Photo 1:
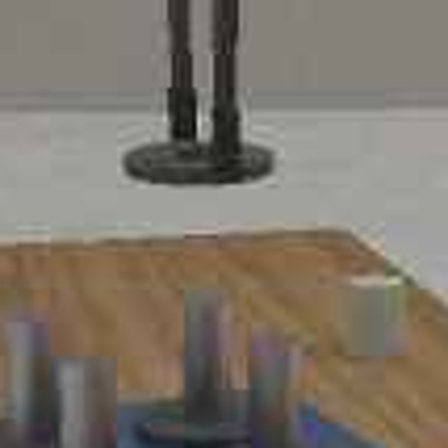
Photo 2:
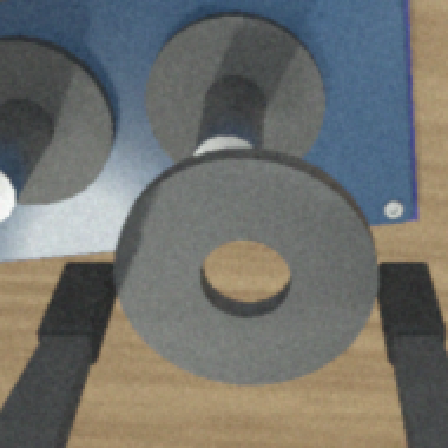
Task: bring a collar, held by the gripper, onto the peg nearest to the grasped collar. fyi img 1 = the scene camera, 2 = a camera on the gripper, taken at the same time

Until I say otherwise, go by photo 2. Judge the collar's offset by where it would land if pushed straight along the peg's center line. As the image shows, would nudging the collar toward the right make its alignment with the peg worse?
Yes

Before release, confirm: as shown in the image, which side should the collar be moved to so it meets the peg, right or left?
Left
